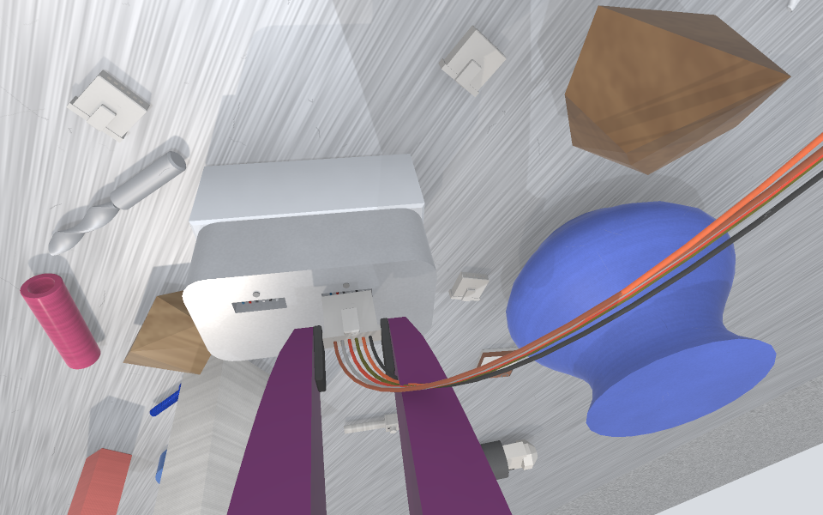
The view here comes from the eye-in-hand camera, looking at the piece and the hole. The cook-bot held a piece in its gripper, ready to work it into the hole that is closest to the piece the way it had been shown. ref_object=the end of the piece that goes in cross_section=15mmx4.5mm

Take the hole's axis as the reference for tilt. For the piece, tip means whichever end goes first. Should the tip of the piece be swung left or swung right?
It should be swung right.
